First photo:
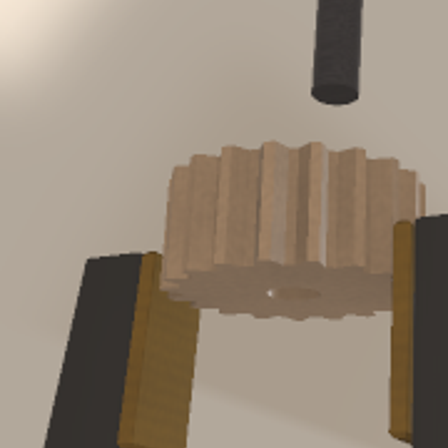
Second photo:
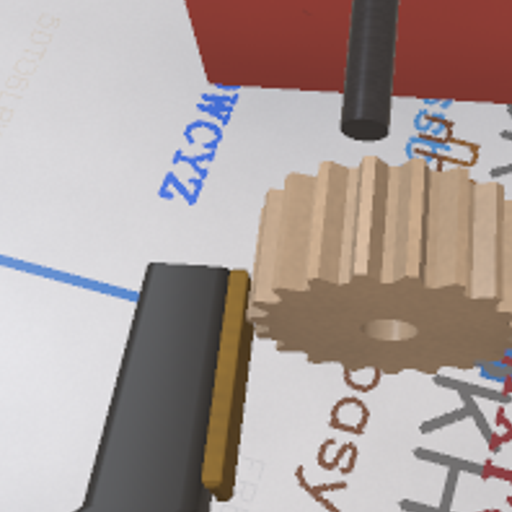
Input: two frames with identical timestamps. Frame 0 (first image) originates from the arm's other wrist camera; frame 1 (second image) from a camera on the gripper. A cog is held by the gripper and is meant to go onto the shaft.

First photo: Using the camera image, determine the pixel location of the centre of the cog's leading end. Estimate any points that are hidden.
[298, 186]

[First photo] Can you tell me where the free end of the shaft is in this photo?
[335, 94]

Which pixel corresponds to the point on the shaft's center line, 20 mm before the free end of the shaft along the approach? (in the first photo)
[326, 265]

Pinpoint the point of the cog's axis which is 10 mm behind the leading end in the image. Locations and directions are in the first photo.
[294, 276]

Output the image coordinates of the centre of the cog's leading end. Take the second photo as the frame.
[396, 221]

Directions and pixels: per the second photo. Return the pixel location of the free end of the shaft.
[364, 130]

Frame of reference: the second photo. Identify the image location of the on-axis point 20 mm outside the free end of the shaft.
[349, 307]

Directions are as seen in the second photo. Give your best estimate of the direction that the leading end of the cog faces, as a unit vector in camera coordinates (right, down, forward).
[0.02, -0.87, 0.50]

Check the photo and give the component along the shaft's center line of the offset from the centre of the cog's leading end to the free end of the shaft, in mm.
10.5

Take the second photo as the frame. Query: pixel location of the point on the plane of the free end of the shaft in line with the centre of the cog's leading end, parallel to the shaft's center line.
[402, 131]

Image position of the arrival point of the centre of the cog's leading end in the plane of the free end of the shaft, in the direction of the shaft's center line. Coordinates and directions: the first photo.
[303, 101]

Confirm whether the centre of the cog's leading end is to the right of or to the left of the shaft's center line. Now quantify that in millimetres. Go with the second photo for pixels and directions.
4.1 mm right

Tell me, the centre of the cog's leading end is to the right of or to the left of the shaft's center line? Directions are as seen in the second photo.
Right

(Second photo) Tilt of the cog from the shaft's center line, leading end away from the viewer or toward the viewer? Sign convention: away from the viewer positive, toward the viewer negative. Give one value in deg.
4

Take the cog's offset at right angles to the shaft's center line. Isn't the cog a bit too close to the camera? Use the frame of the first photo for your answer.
No

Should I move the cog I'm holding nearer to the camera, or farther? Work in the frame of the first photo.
I should move it nearer.
